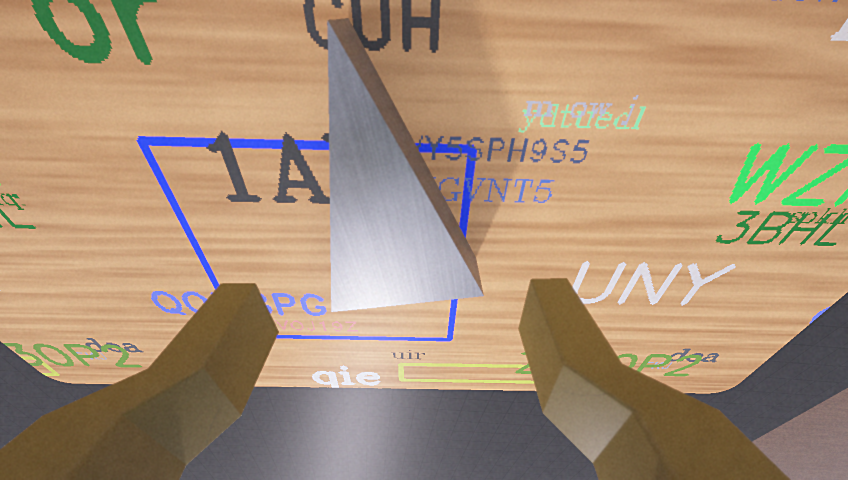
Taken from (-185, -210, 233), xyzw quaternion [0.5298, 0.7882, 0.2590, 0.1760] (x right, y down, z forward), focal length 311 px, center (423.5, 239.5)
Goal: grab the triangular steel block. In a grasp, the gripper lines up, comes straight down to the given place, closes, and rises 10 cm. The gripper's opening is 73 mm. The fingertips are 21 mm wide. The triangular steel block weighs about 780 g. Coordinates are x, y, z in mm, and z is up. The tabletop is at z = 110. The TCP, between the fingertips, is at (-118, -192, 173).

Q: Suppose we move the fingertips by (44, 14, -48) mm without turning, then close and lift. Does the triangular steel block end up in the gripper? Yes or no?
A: No

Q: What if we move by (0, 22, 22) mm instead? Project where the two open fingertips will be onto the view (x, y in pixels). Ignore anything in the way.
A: (326, 403) and (626, 400)

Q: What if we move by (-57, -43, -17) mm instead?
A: (110, 12) and (473, 1)

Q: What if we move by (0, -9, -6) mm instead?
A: (244, 286) and (492, 283)

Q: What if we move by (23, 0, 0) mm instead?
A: (261, 353) and (484, 350)
